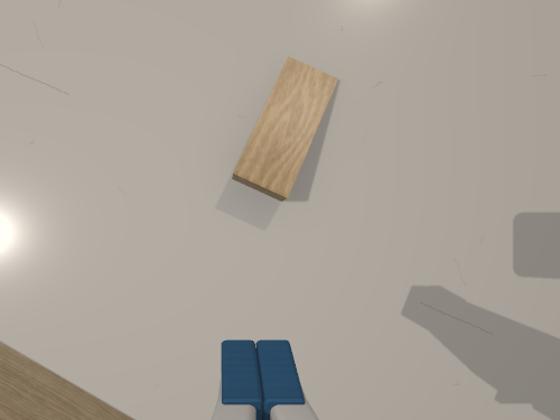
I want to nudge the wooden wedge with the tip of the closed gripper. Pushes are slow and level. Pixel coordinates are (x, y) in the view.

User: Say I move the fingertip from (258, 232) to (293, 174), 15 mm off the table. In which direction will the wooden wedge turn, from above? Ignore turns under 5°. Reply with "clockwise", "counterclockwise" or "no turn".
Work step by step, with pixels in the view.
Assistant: In the view, it goes mostly up.
The center of mass is at (279, 142).
The push's line passes right of the center of mass.
Pushing up, right of the center of mass, turns it counterclockwise.
Answer: counterclockwise
